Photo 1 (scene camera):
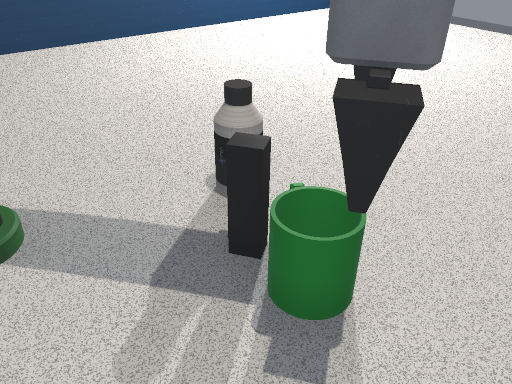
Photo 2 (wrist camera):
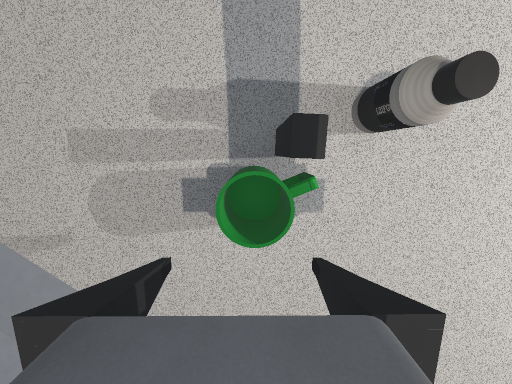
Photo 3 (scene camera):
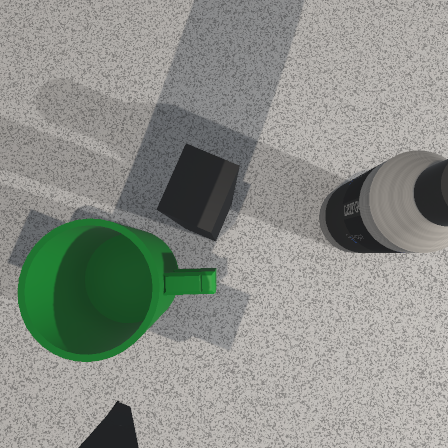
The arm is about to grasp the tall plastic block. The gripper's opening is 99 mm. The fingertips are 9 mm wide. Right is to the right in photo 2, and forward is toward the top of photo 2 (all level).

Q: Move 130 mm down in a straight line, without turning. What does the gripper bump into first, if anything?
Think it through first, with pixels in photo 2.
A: Path of the gripper's tip: (242, 263) to (246, 212)
Height above the table: 123 mm to -8 mm
After 120 mm, the body of the gripper hits the mug at (273, 239).
Answer: The mug
